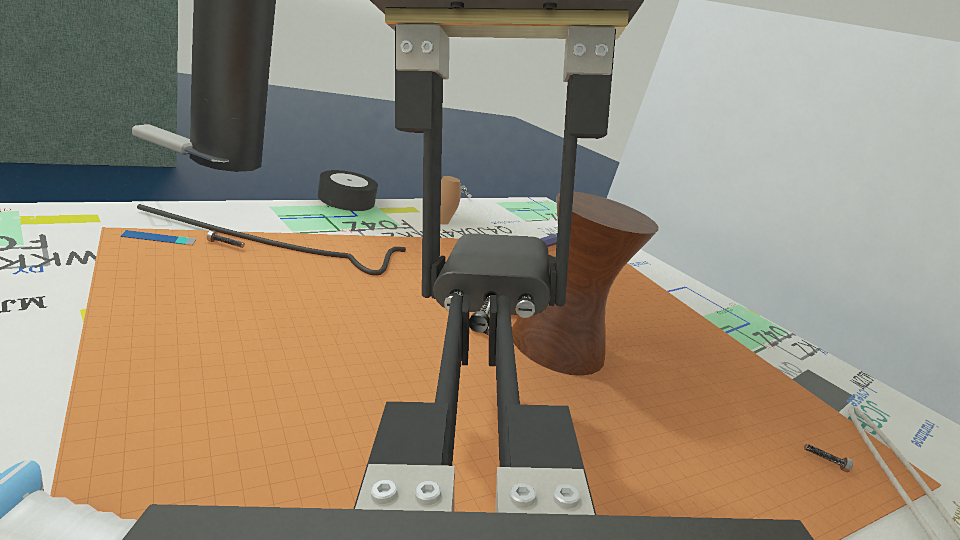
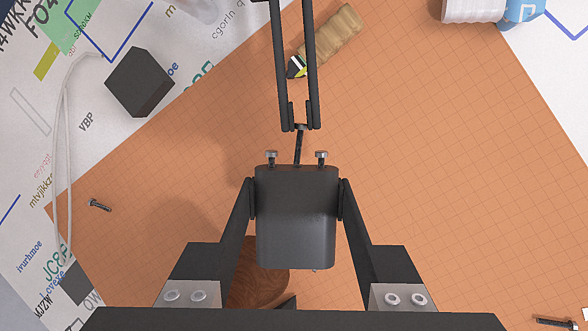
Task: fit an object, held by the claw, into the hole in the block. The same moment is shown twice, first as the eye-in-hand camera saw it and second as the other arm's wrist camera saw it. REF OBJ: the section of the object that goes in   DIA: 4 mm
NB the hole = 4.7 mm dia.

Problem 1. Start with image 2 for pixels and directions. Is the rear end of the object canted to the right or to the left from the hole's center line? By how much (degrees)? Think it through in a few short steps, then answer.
Leading end at (296, 164)
20 mm back along its center line: (300, 129)
If it were straight, that would be at (296, 129)
The difference has a component of 3.8 px to the right
At about 1.79 px/mm, that's 3.8 / 1.79 = 2.1 mm
Its rear end leans asin(2.1 / 20) = 6° that way, so its leading end points to the left
Final answer: right, 6°

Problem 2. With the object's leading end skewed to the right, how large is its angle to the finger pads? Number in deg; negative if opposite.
-12

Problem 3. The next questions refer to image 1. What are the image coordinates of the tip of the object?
(490, 300)

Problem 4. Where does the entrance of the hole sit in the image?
(491, 298)

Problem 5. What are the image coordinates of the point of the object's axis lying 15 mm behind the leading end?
(483, 314)

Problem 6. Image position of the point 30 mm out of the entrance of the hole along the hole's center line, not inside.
(483, 330)

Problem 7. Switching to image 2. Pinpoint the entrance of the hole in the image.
(296, 166)

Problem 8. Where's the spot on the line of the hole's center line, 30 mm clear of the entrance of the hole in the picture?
(297, 113)

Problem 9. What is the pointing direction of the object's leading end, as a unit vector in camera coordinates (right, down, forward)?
[-0.12, 0.97, 0.23]

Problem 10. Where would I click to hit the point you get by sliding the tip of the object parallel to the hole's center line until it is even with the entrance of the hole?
(296, 166)

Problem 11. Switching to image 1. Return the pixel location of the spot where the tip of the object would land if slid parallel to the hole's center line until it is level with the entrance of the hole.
(491, 298)
